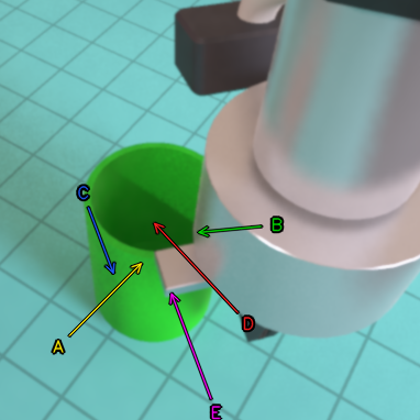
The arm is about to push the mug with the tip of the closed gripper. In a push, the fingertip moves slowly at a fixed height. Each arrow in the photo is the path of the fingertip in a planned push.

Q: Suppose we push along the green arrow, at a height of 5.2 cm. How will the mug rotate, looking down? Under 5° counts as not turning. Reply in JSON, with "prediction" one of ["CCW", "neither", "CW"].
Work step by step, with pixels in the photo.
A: The push goes from [261, 226] to [199, 232].
In the photo, it goes mostly left.
The center of mass is at [164, 247]. Projected to the push's height, it's at [165, 232].
The push's line passes through the center of mass.
Pushing left, through the center of mass, slides it with almost no turn.
Answer: {"prediction": "neither"}
